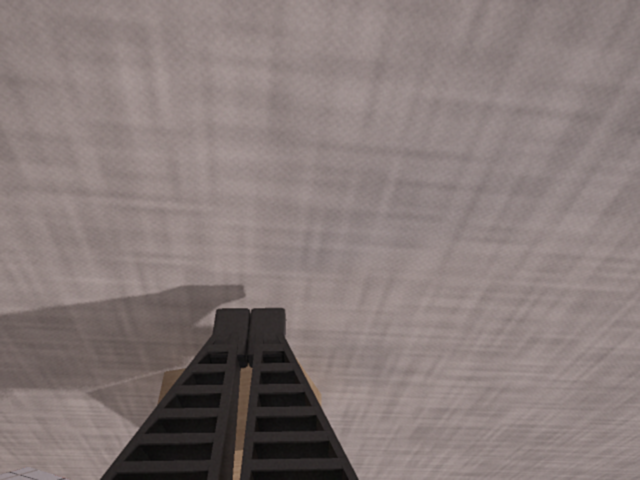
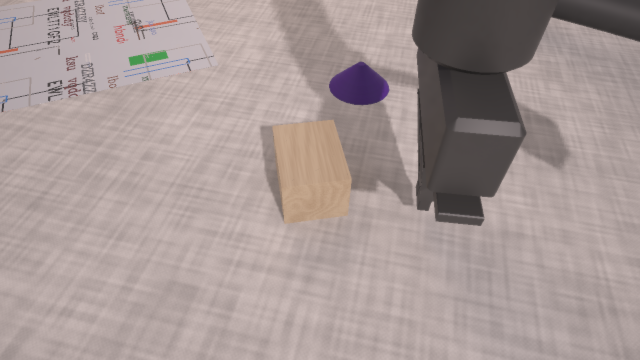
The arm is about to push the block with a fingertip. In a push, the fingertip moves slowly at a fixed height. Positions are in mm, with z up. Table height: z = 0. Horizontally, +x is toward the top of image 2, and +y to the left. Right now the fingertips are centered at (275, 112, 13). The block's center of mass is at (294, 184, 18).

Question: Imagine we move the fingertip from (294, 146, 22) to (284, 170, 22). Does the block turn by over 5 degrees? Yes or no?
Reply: Yes
